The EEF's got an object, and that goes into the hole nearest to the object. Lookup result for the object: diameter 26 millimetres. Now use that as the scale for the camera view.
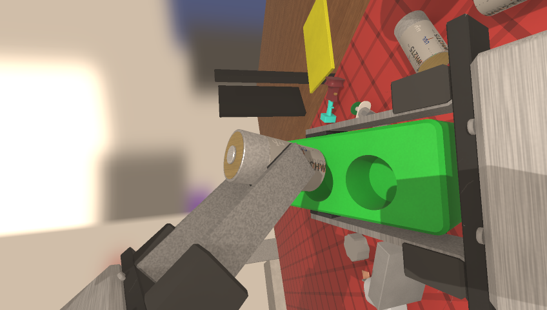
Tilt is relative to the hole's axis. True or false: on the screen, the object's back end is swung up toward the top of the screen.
True

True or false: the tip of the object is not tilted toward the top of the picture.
True

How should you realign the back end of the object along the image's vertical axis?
Tilt it down

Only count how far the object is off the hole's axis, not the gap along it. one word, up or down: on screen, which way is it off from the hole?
up

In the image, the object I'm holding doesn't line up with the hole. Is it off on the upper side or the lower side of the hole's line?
upper

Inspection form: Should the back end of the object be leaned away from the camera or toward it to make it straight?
The back end should be leaned 2.9° toward the camera.

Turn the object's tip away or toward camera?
away
